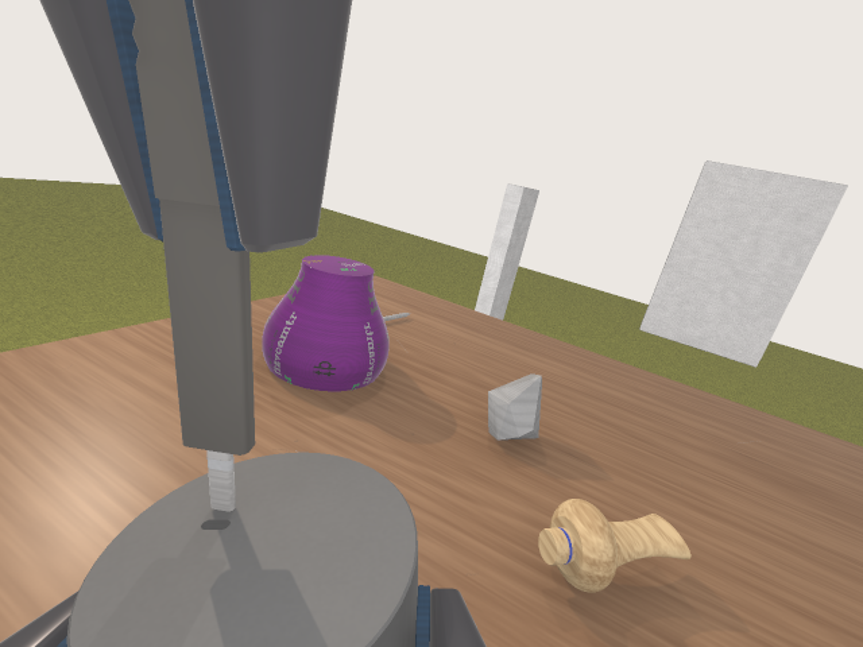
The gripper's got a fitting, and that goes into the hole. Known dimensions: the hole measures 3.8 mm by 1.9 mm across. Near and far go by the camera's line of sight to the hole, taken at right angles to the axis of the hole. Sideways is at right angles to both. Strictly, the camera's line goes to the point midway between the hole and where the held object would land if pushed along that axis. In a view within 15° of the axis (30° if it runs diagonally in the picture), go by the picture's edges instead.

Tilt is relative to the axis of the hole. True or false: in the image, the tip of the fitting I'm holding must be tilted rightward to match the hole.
True
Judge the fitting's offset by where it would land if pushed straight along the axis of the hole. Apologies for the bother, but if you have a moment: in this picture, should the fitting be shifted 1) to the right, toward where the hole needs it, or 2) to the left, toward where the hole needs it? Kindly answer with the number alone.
2
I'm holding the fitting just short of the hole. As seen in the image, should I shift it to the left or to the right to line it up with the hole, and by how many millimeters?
To the left, 1 mm
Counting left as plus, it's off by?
-1 mm
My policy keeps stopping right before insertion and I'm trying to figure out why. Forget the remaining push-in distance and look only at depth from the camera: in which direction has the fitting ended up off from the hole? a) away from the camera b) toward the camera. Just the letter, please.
a
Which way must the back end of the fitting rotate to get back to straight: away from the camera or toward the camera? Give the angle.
Away from the camera, 4°
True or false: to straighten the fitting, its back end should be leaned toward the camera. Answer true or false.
false
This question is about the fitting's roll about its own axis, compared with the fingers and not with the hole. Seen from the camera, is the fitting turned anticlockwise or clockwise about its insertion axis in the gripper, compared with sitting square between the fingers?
Anticlockwise
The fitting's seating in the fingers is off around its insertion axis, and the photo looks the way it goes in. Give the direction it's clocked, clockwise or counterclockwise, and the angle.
counterclockwise, 27°
